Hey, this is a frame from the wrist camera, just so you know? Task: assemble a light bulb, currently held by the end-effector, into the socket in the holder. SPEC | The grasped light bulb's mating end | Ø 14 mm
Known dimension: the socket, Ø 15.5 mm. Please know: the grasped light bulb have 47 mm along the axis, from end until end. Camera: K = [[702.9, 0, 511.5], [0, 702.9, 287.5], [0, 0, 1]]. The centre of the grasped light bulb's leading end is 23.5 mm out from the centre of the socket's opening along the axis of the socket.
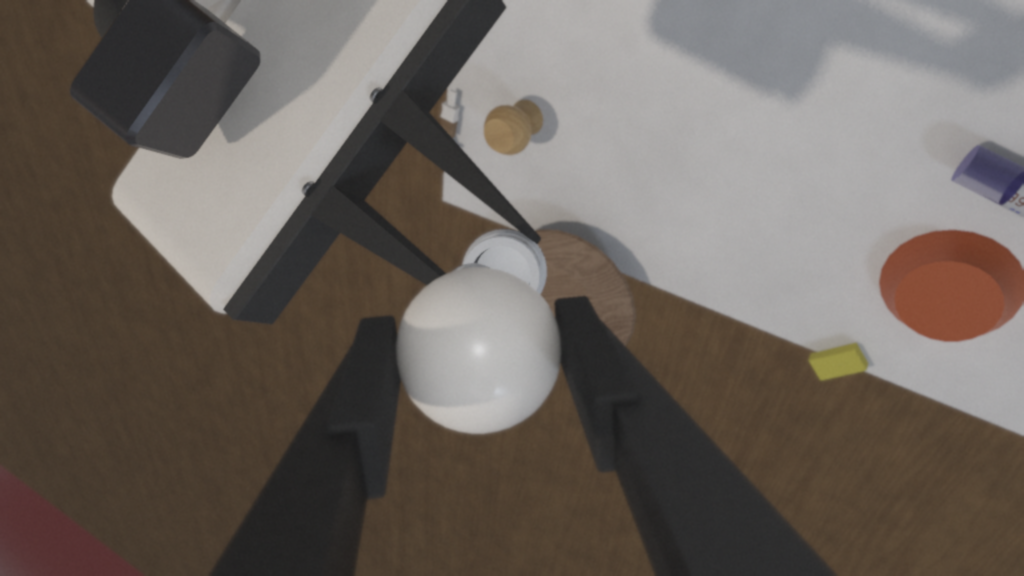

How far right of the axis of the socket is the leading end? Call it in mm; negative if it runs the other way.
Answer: -4.7
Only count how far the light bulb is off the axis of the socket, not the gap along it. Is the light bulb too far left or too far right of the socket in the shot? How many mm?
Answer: Left, 4.7 mm
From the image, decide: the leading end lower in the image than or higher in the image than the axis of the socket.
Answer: lower
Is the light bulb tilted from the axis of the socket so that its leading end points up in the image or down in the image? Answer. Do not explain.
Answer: up
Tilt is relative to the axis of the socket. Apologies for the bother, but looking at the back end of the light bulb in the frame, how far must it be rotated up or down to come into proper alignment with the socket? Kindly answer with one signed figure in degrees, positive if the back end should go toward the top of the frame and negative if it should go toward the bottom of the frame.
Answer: +14°
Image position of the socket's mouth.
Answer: (500, 276)
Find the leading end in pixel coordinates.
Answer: (473, 291)
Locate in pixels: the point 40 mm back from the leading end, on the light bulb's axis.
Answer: (481, 369)
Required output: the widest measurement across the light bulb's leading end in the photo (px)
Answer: 60 px
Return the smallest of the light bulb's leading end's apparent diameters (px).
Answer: 56 px
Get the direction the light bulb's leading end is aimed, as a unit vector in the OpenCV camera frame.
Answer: [-0.09, -0.33, 0.94]
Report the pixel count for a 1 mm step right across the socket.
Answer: 3.9
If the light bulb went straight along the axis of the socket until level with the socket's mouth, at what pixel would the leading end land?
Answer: (482, 282)
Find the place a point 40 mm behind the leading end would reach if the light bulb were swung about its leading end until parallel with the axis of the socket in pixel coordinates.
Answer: (448, 314)
